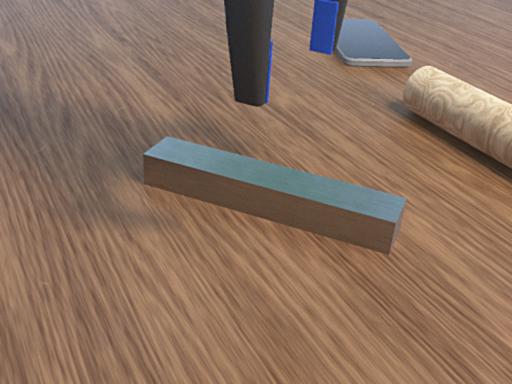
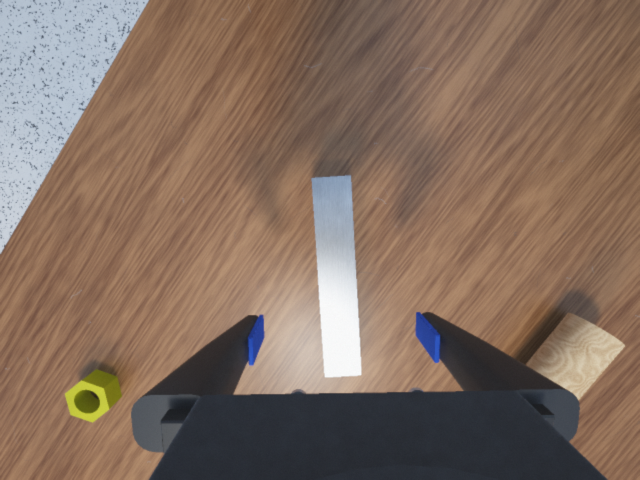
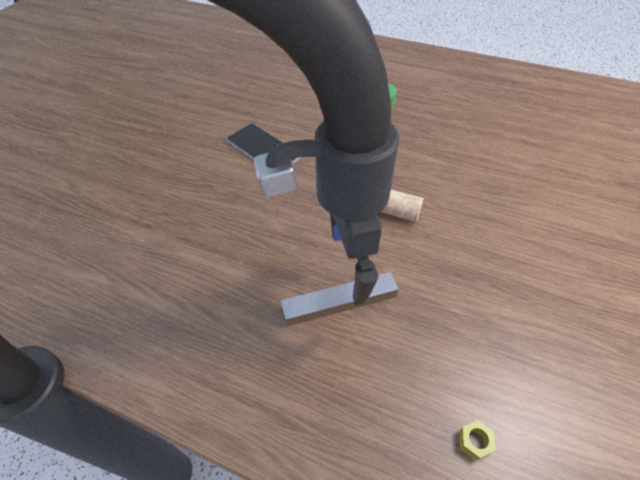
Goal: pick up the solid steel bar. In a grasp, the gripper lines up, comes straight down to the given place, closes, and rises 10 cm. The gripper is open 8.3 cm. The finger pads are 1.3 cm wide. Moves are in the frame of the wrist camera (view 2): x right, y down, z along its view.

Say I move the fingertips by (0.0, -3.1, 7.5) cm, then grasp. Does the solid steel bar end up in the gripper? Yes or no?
Yes

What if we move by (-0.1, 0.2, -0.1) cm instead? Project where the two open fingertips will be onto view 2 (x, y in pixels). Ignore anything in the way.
(261, 330) and (413, 328)

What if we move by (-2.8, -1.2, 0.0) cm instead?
(213, 304) and (365, 302)

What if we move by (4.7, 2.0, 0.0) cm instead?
(349, 363) and (501, 360)

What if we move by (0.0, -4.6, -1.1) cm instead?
(260, 241) and (421, 239)
